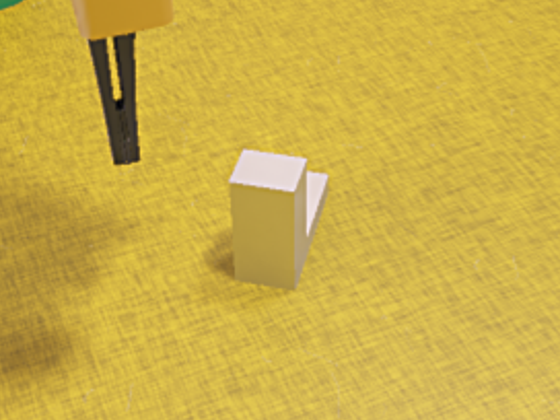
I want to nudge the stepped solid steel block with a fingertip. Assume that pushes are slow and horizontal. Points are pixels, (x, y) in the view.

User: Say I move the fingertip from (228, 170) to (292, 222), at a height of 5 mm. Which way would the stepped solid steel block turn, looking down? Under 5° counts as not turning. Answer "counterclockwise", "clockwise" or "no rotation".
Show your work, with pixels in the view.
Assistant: In the view, it goes mostly right.
The center of mass is at (276, 217). Projected to the push's height, it's at (276, 247).
The push's line passes above the center of mass.
Pushing right, above the center of mass, turns it clockwise.
Answer: clockwise
